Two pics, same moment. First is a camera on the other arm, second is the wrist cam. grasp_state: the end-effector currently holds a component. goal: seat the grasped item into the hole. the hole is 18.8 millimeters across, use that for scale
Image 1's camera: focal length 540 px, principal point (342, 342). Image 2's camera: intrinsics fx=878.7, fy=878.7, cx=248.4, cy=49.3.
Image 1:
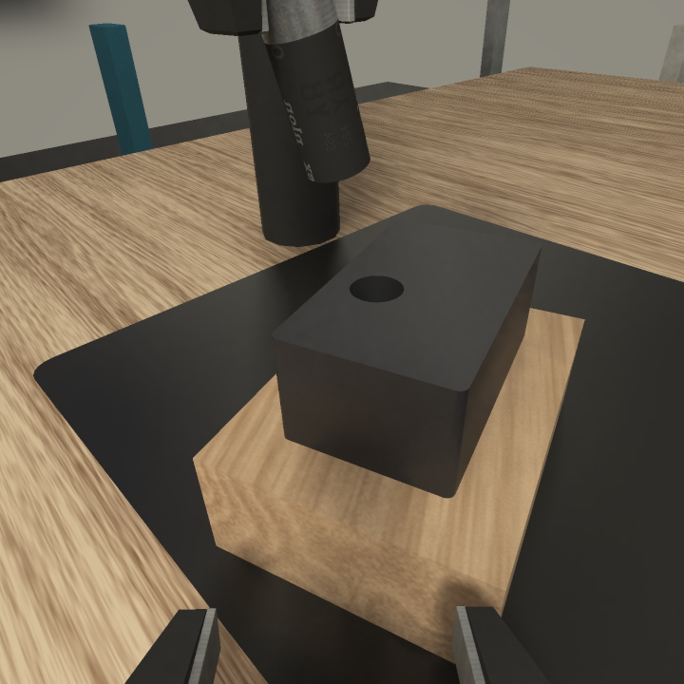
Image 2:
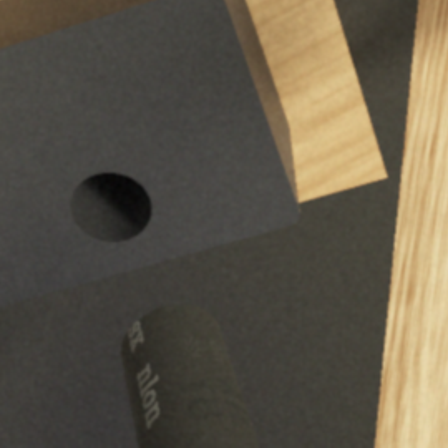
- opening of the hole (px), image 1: (376, 288)
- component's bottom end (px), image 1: (338, 167)
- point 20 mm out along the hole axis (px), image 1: (377, 234)
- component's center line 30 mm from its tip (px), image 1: (307, 53)
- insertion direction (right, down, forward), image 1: [0.03, 0.82, 0.57]
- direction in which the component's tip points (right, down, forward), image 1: [0.25, 0.71, 0.66]
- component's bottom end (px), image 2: (170, 342)
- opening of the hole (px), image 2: (111, 207)
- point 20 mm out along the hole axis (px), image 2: (98, 260)
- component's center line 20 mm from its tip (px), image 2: (194, 430)
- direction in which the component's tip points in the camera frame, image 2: [-0.26, -0.42, 0.87]
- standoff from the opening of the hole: 45.7 mm
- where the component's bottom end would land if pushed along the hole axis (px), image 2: (184, 204)
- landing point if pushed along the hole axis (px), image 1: (343, 307)
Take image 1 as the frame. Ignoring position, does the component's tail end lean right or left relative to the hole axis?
left
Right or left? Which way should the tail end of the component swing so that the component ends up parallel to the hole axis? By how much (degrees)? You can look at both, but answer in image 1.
right, 13°
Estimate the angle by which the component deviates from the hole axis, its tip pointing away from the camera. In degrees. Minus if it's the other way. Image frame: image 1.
8
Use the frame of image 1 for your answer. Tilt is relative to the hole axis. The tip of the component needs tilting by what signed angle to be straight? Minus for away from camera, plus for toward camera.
+8°
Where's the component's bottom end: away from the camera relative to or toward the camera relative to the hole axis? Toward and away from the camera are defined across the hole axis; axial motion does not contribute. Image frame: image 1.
toward
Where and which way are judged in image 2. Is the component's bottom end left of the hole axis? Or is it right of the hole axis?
right
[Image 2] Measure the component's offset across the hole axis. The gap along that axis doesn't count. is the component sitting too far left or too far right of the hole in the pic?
too far right
